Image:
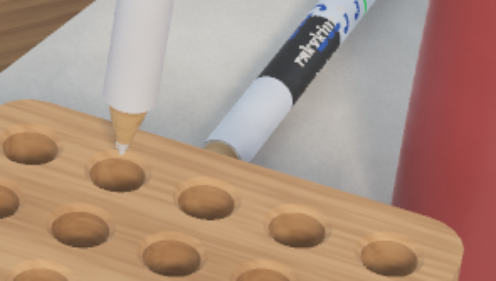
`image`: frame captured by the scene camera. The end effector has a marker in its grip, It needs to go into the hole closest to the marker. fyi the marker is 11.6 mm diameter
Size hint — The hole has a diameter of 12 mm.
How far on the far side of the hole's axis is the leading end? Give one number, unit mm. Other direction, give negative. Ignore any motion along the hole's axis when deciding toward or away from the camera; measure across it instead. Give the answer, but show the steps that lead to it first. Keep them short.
Leading end at (121, 153), hole at (117, 170)
Gap along the axis ≈ 4.0 mm
Pushed straight in, it lands at (119, 168)
Its miss has a component of 2.6 px farther from the camera
Scale that way ≈ 2.9 px/mm
Offset = 2.6 / 2.9 = 0.9 mm
Final answer: +0.9
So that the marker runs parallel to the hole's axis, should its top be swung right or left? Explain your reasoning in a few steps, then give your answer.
Leading end at (121, 153)
30 mm back along its center line: (138, 41)
If it were straight, that would be at (131, 38)
The difference has a component of 7.7 px right
At about 4.87 px/mm, that's 7.7 / 4.87 = 1.6 mm
Its top leans asin(1.6 / 30) = 3° that way, so its leading end points left
Final answer: Left
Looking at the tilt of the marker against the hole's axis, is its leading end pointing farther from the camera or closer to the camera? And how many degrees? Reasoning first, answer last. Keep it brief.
If it were straight, the marker would be seen about 52° from end-on
It's seen about 51° from end-on
Its top leans 52 - 51 = 1° closer to the camera, so its leading end points farther from the camera
Final answer: 1° farther
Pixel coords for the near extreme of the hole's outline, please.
(116, 188)
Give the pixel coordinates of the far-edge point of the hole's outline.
(119, 153)
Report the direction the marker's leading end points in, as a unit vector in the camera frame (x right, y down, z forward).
[-0.14, 0.80, 0.59]
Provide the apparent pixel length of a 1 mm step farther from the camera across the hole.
2.9
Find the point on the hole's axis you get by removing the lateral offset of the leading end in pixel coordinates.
(119, 155)
